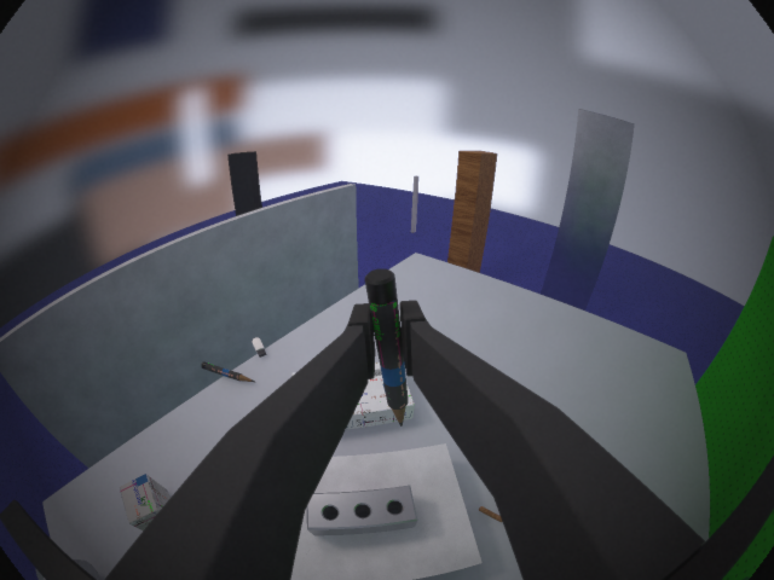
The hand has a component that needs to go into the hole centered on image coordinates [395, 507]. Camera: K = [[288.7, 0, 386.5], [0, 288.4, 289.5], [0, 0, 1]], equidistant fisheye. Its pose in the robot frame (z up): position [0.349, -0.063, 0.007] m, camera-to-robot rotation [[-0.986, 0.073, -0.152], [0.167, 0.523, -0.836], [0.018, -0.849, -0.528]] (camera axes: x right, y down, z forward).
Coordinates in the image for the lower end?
[401, 425]
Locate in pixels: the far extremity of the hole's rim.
[396, 500]
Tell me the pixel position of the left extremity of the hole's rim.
[387, 506]
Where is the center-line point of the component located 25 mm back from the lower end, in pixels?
[397, 402]
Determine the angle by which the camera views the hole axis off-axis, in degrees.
15
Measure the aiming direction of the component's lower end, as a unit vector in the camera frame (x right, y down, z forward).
[0.11, 0.84, 0.52]
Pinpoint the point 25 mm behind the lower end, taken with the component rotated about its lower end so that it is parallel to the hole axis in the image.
[403, 401]
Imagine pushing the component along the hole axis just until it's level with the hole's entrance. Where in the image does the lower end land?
[395, 475]
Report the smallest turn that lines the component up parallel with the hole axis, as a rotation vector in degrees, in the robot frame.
[-1, -7, 0]
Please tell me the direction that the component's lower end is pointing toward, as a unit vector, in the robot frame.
[-0.13, 0.02, -0.99]
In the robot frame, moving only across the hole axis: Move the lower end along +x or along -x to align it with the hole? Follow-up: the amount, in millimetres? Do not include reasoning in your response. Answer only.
5.5 mm +x
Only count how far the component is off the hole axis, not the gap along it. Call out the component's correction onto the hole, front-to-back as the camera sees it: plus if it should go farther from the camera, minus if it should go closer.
-28.7 mm
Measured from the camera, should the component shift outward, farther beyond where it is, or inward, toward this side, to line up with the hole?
Inward
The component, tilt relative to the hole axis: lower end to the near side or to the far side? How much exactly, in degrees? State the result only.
1° to the far side
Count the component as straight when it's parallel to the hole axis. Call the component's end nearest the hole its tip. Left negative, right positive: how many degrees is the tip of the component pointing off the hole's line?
7°
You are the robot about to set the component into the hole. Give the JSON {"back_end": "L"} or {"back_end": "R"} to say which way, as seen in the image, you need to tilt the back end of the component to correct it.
{"back_end": "R"}
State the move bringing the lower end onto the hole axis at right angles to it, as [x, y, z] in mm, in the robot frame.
[5.5, 28.4, 0.0]
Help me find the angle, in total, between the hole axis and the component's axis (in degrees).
7
